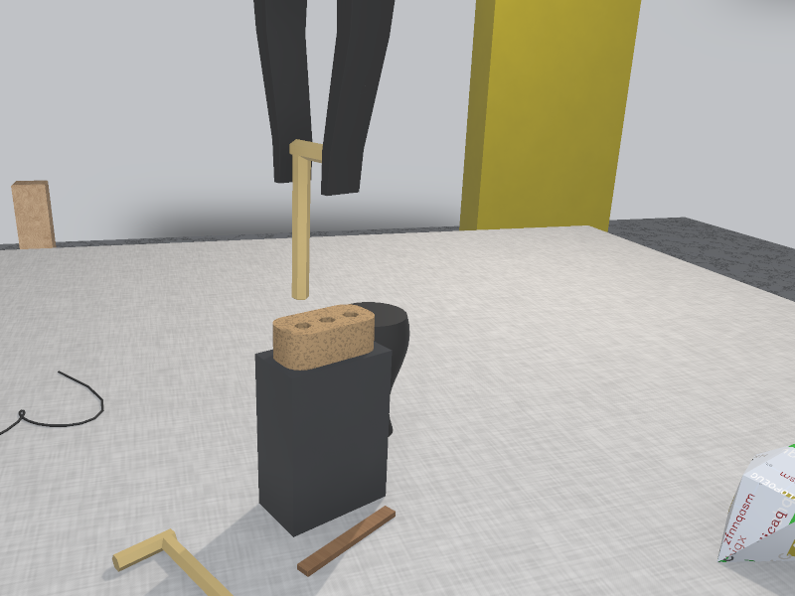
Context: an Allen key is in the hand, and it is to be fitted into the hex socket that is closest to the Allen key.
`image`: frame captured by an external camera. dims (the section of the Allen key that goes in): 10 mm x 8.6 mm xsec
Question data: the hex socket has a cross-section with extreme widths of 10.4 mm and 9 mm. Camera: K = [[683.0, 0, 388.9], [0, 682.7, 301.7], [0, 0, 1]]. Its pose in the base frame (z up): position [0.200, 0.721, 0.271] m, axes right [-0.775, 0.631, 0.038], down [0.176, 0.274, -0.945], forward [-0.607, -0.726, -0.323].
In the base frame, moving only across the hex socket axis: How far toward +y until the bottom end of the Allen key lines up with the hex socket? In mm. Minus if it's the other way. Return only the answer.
4
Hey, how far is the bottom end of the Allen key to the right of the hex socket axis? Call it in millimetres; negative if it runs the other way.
-1
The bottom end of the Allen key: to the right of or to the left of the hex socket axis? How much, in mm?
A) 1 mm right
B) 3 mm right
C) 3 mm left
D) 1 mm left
D
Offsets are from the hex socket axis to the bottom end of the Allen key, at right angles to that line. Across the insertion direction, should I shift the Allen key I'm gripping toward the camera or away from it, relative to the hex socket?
I should shift it toward the camera.
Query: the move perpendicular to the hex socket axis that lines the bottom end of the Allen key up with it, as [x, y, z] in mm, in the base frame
[0.9, 3.9, 0.0]
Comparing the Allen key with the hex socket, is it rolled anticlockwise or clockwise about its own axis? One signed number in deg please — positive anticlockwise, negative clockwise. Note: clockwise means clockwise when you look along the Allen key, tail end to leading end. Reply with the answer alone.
6
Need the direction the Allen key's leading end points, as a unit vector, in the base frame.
[0.00, -0.02, -1.00]
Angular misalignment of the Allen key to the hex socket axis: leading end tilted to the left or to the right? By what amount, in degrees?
1° left
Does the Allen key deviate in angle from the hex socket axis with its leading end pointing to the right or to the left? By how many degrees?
1° left
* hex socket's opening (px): (302, 325)
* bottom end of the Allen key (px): (300, 297)
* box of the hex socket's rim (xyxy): [294, 322, 311, 328]
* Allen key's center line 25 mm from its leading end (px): (300, 256)
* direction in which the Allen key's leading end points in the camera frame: [-0.05, 0.94, 0.34]
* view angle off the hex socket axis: 69°
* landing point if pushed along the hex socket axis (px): (300, 322)
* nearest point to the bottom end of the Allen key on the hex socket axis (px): (302, 300)
